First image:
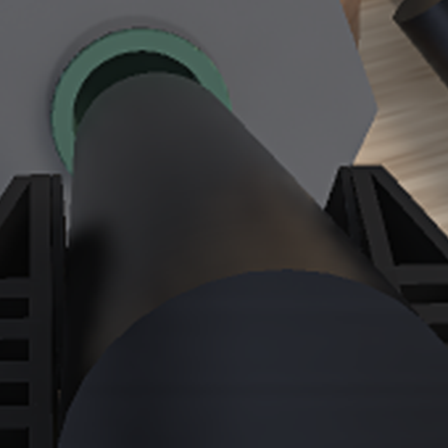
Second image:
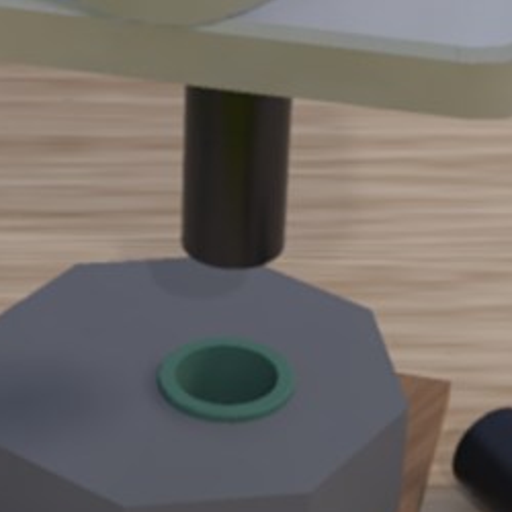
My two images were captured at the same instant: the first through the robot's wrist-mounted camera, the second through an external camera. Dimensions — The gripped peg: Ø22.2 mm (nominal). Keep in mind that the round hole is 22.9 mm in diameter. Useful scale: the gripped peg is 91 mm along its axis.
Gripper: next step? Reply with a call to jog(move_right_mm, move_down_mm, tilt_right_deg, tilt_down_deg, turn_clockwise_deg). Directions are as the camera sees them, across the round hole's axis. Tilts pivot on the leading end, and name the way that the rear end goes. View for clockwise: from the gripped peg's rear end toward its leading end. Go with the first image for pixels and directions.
jog(-0.1, 0.2, 0, 0, 0)
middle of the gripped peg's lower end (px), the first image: [157, 155]
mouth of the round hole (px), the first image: [141, 119]
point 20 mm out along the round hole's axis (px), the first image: [149, 139]
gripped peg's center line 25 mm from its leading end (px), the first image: [172, 196]
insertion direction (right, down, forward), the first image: [0.02, -0.35, 0.94]
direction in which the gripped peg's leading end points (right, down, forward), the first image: [0.02, -0.35, 0.94]
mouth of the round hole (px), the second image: [226, 374]
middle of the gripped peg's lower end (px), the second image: [232, 241]
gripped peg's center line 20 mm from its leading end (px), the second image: [236, 159]
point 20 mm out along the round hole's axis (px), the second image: [229, 298]
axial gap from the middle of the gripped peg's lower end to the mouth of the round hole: 34.3 mm
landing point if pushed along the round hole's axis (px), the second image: [227, 374]
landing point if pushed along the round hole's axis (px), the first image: [142, 118]
